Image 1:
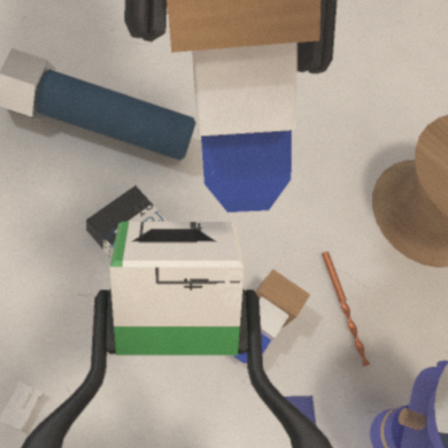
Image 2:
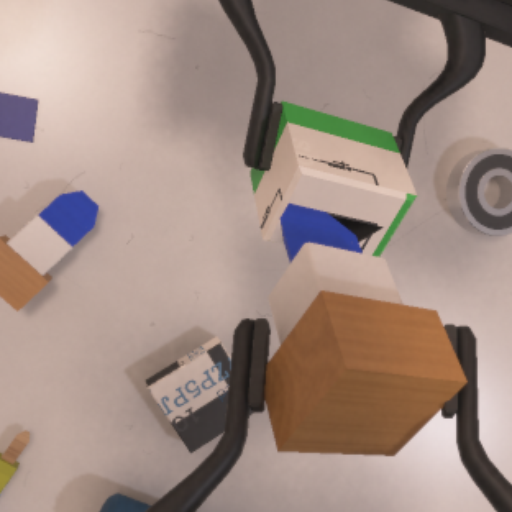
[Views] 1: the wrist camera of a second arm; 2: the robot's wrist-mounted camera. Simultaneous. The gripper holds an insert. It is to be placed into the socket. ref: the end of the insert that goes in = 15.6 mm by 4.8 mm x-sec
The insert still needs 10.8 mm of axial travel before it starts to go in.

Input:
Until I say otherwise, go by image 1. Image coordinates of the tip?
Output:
(247, 209)
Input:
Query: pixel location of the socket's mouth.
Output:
(174, 234)
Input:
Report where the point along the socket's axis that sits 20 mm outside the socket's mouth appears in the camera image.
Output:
(173, 144)
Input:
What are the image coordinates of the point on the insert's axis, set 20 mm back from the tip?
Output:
(244, 101)
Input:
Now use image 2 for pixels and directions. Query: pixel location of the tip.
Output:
(304, 212)
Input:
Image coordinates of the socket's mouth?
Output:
(339, 229)
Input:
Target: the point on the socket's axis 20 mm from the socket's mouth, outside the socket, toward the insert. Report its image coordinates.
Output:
(359, 299)
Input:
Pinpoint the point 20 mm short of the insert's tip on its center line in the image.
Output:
(332, 295)
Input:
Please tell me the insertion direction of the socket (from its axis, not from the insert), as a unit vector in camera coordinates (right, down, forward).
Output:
[-0.23, -0.71, 0.66]
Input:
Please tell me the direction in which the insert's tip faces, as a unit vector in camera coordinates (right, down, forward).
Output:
[-0.29, -0.75, 0.60]
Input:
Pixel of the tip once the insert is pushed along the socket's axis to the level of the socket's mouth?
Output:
(295, 175)
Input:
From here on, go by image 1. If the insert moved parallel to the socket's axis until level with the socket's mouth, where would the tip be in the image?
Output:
(244, 258)
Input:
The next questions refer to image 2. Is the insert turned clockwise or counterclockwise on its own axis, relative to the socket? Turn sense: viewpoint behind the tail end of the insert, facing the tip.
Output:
clockwise
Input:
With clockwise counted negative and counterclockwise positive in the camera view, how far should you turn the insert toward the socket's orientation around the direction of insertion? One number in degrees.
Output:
+5°
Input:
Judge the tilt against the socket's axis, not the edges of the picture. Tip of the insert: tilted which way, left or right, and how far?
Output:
3° to the left
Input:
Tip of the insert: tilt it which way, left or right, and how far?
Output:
3° to the right
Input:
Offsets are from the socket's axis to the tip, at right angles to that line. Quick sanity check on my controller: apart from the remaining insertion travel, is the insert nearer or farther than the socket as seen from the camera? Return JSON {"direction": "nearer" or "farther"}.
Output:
{"direction": "nearer"}
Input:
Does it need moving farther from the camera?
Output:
Yes.
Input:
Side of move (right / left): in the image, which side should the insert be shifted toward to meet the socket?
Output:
Right
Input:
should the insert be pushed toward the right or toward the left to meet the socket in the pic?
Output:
toward the right
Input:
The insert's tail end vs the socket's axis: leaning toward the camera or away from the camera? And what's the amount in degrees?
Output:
5 deg away
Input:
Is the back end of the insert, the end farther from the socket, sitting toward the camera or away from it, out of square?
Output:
Away from it
